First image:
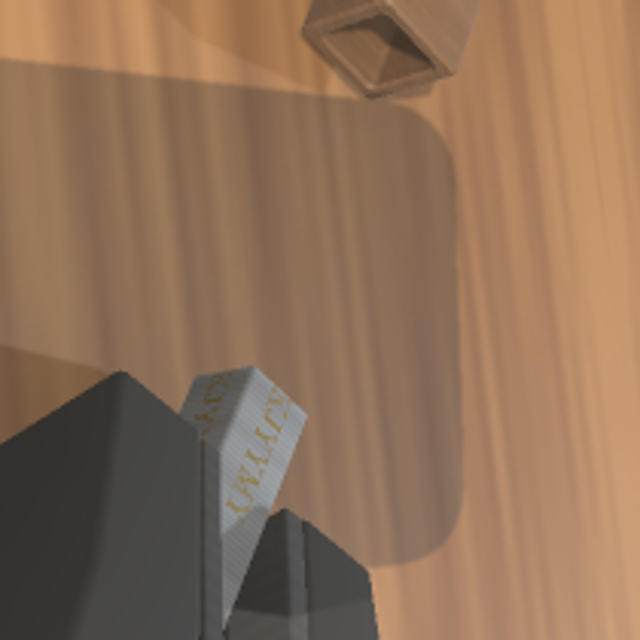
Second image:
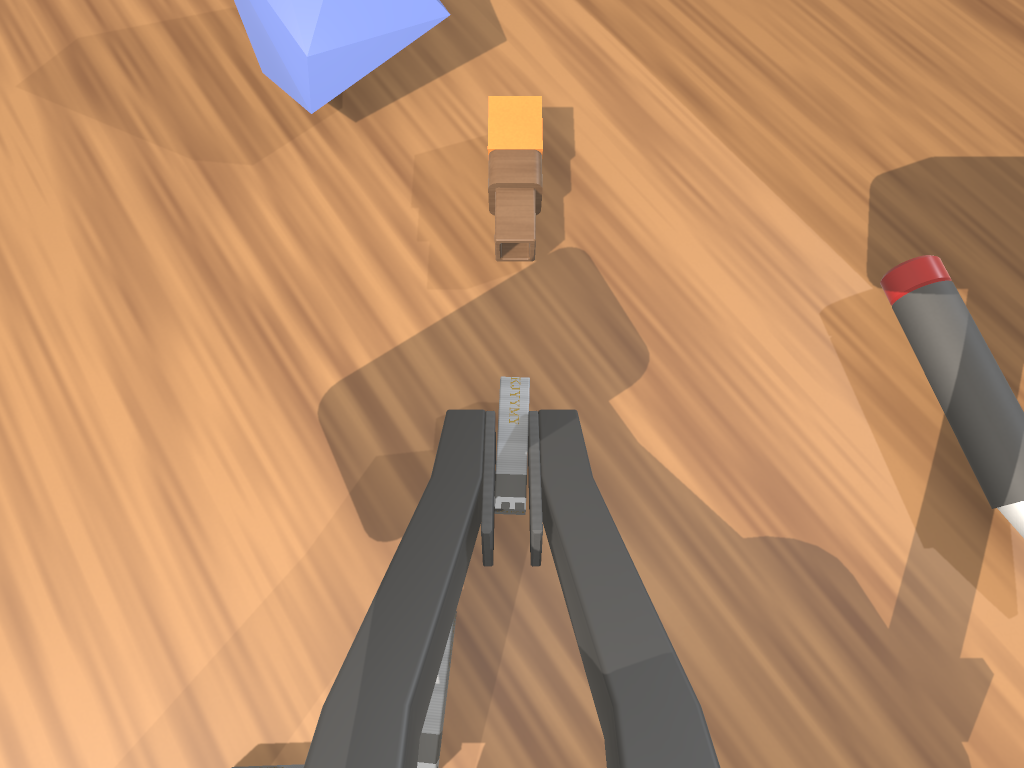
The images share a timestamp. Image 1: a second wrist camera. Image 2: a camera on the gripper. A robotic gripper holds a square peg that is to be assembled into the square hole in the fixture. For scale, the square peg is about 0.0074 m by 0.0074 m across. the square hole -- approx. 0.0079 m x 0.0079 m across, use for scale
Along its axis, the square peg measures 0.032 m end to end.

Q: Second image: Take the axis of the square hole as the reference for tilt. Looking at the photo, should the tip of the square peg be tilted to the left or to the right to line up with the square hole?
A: To the left.
